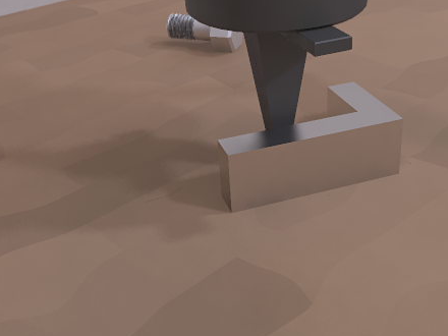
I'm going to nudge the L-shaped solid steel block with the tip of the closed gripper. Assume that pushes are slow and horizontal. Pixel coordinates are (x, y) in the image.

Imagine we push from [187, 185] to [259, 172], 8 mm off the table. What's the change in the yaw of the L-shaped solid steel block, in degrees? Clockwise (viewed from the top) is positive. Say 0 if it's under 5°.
0
